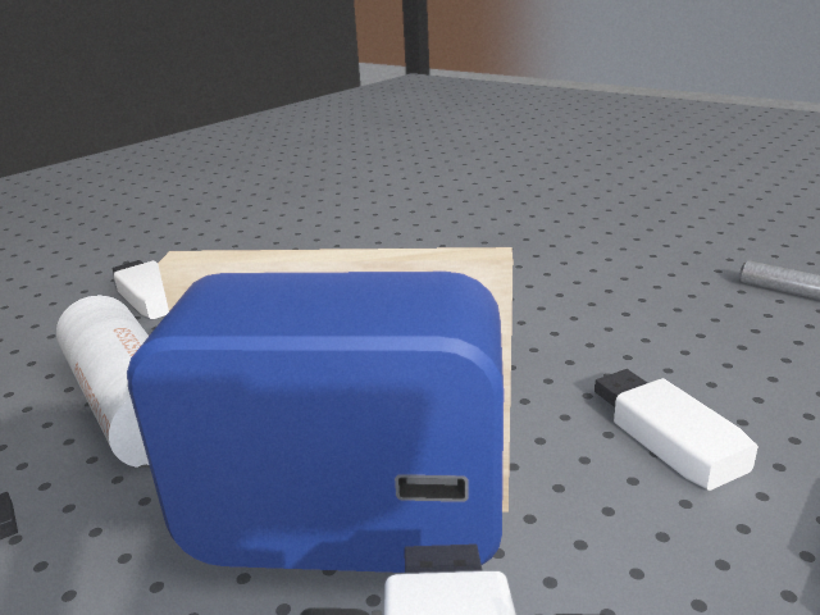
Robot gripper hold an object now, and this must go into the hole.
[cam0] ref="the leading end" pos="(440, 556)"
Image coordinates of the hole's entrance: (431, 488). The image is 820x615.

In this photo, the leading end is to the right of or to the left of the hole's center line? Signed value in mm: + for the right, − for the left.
+2.6

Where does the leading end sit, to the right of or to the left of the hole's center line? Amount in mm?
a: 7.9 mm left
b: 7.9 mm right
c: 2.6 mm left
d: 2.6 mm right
d

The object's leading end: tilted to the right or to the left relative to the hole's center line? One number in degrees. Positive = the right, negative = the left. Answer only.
-5

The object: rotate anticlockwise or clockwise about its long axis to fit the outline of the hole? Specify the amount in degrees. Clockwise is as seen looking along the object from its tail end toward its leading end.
1 deg anticlockwise

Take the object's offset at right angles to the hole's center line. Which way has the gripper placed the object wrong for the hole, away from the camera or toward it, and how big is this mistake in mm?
Toward the camera, 1.9 mm.

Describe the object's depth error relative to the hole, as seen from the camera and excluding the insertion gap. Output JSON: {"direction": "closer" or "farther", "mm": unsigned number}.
{"direction": "closer", "mm": 1.9}

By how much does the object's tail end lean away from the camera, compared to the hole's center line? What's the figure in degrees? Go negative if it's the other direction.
-16

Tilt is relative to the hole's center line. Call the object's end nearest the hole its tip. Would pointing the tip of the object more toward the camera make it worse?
No
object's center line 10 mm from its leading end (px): (445, 593)
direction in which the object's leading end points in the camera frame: [-0.02, -0.21, 0.98]
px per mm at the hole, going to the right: 5.3
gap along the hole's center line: 18.3 mm
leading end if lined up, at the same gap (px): (424, 563)
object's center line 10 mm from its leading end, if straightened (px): (437, 607)
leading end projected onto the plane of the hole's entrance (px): (445, 481)
